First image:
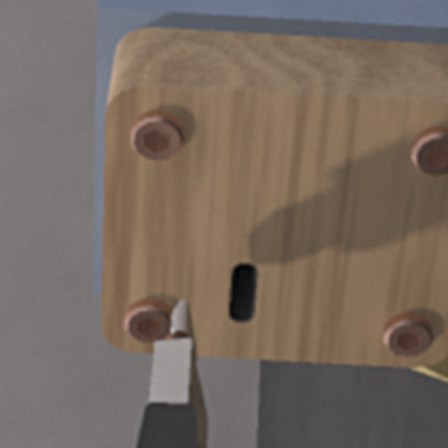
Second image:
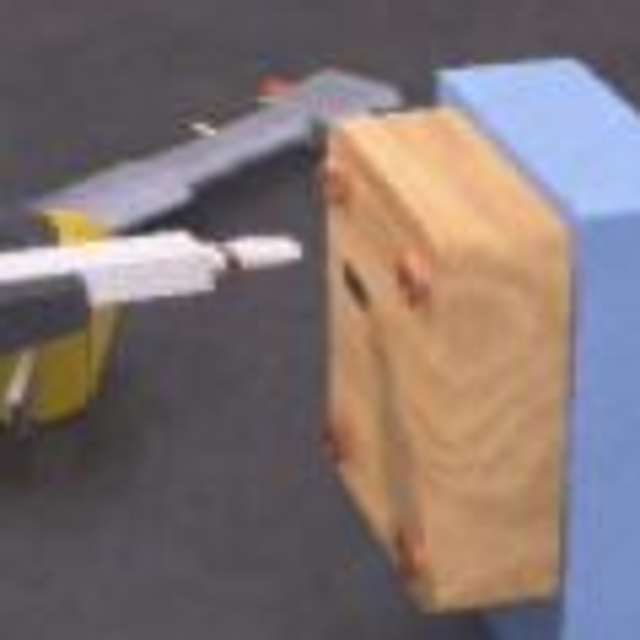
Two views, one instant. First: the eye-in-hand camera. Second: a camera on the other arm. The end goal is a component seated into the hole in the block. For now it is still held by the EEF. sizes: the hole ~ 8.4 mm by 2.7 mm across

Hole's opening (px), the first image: (243, 293)
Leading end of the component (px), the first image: (186, 315)
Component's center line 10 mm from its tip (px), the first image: (181, 382)
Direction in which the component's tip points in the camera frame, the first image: [0.02, -0.48, 0.87]
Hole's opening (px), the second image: (356, 288)
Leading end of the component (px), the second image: (294, 248)
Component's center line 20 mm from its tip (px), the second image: (94, 272)
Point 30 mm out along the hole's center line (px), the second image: (62, 326)
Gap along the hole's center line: 7 mm
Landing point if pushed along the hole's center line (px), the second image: (362, 240)
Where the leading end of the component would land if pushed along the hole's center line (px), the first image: (188, 274)
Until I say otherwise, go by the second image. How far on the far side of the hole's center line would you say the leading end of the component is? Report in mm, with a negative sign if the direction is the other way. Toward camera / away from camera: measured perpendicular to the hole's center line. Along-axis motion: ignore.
-5
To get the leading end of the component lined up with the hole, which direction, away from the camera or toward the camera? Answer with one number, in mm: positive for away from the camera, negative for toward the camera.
5
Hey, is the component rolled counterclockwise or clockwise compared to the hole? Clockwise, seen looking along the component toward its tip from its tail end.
Counterclockwise
